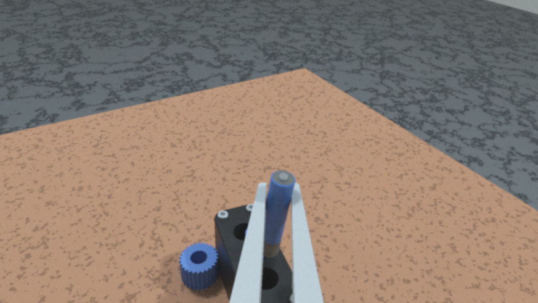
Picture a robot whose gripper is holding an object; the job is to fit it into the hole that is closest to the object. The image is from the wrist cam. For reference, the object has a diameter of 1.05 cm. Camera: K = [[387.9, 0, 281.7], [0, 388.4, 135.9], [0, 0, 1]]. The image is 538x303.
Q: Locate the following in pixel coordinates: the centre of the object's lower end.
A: [267, 248]
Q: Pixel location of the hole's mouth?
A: [265, 278]
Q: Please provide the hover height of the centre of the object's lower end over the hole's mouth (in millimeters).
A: 24.0 mm
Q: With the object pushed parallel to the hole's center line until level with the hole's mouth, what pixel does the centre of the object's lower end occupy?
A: [265, 280]
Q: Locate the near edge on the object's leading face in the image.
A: [267, 257]
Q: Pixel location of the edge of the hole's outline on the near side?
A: [264, 289]
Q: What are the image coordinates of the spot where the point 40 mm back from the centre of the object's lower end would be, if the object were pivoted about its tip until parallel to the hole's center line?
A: [272, 184]
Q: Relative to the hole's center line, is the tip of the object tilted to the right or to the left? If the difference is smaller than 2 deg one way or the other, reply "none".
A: left
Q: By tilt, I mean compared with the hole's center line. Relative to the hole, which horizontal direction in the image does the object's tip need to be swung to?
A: Right
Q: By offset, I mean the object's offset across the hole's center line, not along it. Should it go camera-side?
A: No.
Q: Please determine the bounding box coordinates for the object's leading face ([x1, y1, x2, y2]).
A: [257, 240, 278, 257]
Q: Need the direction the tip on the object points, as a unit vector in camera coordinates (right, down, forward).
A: [-0.16, 0.82, 0.54]
